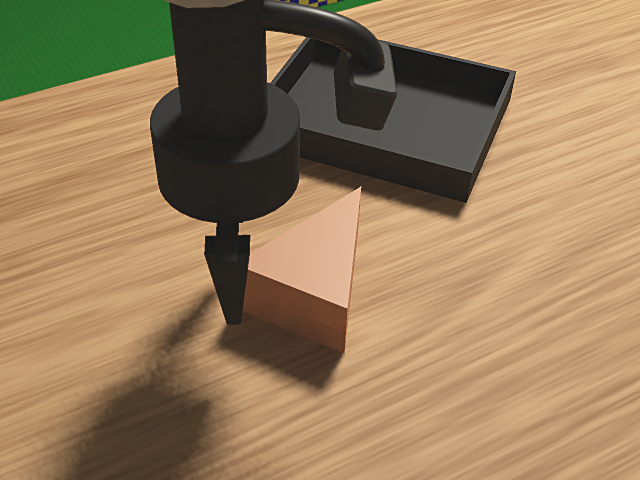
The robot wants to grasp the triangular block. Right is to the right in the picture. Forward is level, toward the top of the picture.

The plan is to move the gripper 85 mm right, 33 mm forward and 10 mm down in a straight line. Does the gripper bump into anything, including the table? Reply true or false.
true
